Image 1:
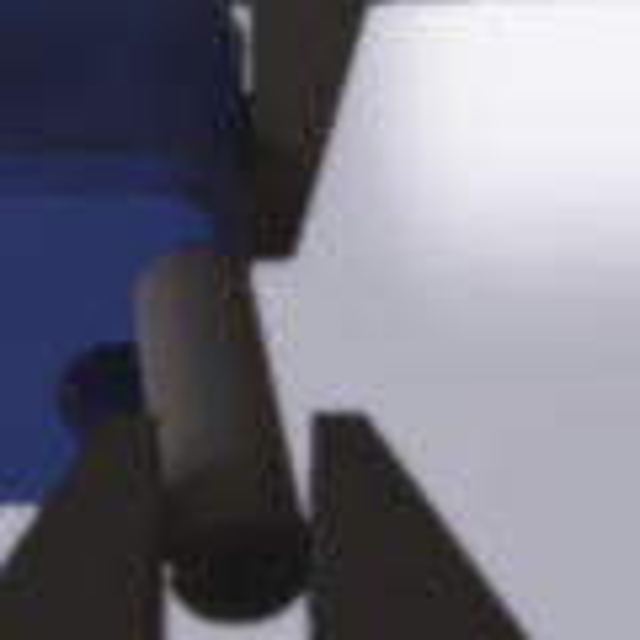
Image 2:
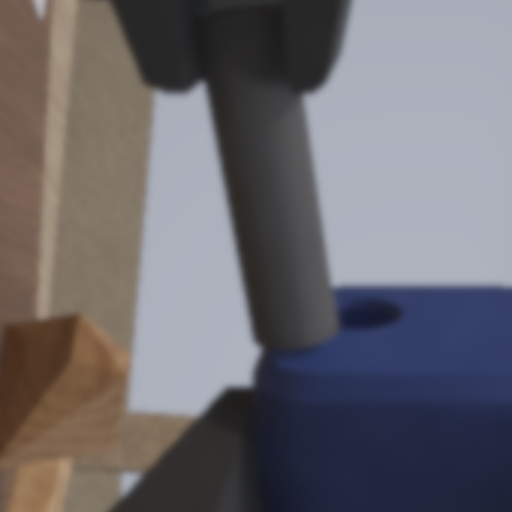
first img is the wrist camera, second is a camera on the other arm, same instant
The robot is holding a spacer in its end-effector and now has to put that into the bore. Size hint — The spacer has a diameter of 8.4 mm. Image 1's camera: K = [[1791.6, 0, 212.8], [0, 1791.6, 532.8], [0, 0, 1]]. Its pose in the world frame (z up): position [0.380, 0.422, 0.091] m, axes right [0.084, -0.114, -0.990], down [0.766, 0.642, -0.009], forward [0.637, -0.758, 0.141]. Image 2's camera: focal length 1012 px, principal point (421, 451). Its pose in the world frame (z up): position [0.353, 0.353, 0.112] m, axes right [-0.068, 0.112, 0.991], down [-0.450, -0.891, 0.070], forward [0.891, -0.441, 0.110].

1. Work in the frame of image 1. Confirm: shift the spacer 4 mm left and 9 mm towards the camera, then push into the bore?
No. That move goes the wrong way. Tilt the spacer's rear end 5.9 deg left, pivoting on its tip. Shift the spacer 4 mm left and 9 mm away from the camera. Then guide it straight in.
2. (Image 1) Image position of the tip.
(195, 300)
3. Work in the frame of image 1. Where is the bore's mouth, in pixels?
(127, 398)
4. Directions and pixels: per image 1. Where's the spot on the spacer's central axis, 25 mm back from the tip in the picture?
(234, 531)
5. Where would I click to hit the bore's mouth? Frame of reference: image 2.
(353, 313)
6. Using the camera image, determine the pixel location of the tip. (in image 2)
(295, 334)
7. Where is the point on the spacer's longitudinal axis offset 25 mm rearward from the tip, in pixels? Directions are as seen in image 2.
(249, 59)
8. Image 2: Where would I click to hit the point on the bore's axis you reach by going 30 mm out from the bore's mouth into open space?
(343, 0)
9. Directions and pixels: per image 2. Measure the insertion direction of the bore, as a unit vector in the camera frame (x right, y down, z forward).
[0.00, 0.89, 0.45]
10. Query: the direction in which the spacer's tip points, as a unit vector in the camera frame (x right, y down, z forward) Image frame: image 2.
[0.10, 0.89, 0.45]
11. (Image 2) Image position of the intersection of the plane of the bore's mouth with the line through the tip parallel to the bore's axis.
(296, 343)
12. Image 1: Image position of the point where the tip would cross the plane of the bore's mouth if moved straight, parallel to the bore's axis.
(195, 293)
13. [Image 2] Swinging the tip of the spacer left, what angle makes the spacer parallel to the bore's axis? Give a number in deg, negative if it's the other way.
+5.8
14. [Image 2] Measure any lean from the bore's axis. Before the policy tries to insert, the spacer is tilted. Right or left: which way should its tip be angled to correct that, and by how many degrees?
Left, 5.8 degrees
